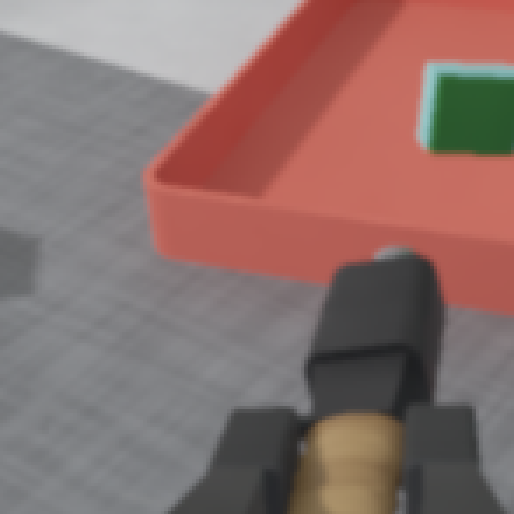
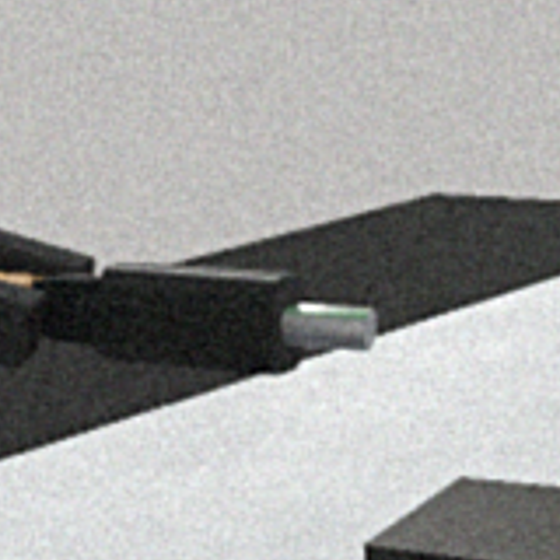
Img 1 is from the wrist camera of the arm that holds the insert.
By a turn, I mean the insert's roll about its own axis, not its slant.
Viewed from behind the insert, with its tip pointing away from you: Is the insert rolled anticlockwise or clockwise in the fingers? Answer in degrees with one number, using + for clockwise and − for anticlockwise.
-11
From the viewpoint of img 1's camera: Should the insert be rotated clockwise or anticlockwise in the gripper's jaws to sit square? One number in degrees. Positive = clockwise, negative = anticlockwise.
+11
